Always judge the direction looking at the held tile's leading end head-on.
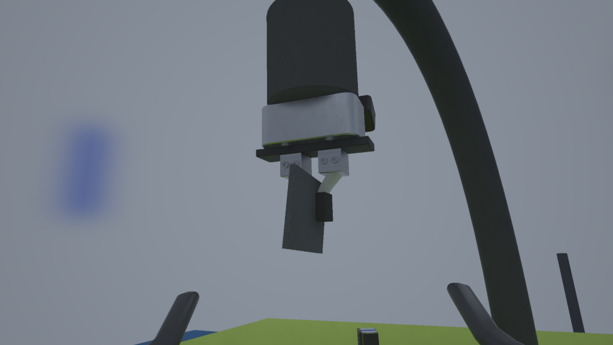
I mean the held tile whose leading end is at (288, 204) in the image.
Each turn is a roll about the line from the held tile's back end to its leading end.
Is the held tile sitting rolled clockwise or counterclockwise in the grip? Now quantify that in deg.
Clockwise, 4°
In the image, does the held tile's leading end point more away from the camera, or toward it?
Toward
